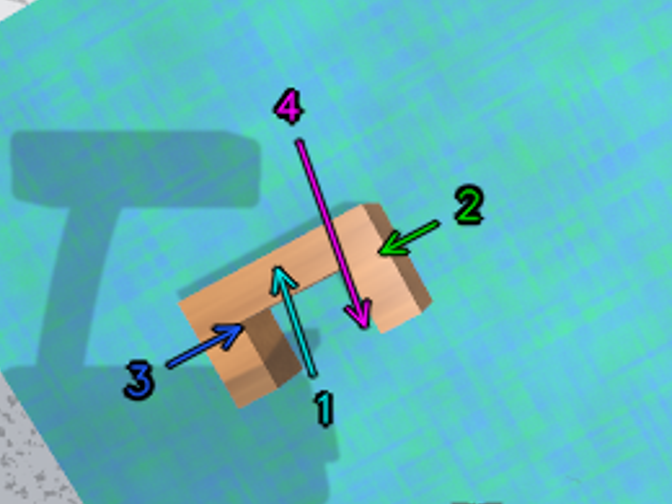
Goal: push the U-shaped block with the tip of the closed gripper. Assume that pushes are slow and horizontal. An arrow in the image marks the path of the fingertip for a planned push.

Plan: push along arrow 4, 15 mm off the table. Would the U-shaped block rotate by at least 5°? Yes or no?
Yes
